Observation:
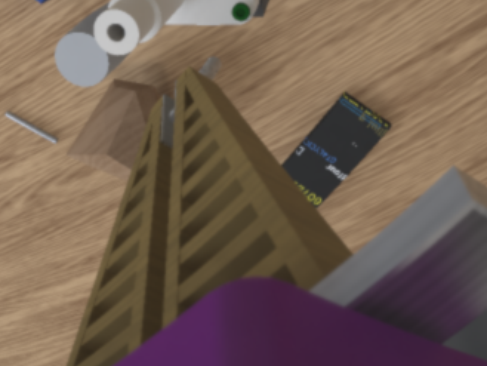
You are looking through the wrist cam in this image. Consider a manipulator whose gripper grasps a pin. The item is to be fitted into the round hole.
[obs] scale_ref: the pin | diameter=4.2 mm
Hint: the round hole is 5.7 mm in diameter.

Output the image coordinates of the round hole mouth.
(116, 32)
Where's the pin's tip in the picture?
(214, 63)
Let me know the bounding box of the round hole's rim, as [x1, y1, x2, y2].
[107, 23, 125, 41]
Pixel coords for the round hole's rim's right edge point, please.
(125, 33)
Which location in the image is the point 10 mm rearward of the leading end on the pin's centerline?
(206, 74)
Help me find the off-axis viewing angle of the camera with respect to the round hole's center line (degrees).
26
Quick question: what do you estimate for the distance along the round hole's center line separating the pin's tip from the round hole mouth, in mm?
7.6
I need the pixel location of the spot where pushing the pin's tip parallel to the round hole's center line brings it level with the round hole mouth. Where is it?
(218, 54)
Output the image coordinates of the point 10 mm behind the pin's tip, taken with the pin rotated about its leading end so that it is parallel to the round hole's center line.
(207, 75)
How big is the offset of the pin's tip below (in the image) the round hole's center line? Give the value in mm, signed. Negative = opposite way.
4.4
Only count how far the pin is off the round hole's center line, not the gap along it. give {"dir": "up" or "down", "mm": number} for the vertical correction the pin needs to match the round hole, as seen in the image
{"dir": "up", "mm": 4.4}
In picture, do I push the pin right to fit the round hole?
No
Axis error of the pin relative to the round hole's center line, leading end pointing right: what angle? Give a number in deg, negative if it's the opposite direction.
1
